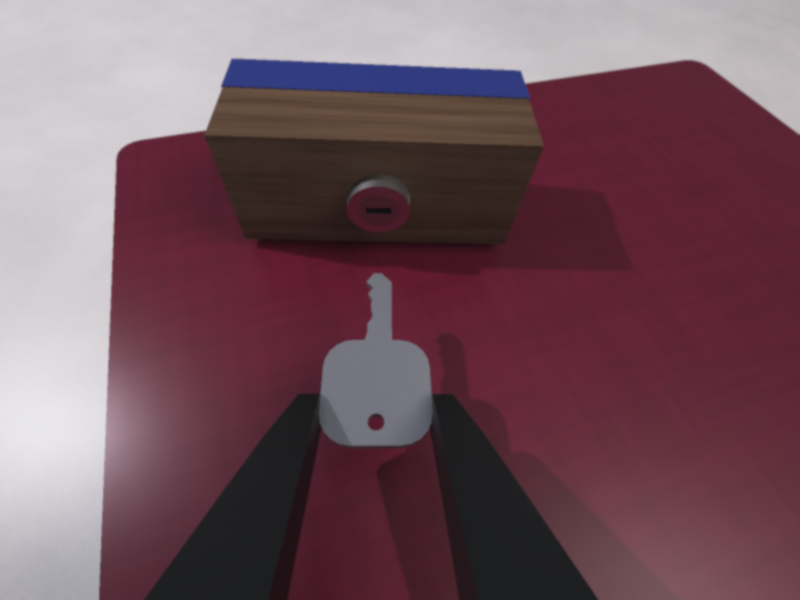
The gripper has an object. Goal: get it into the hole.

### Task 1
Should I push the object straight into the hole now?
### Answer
Yes. It's lined up and straight, so slide it straight in.
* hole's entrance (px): (378, 210)
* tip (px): (377, 275)
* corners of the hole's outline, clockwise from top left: (365, 207), (391, 208), (391, 213), (365, 213)
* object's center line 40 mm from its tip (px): (376, 410)
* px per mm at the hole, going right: 3.1
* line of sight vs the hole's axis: 45°
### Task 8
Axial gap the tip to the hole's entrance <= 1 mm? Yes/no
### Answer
no
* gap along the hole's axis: 26 mm
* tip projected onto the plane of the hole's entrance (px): (378, 210)
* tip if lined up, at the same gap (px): (377, 275)
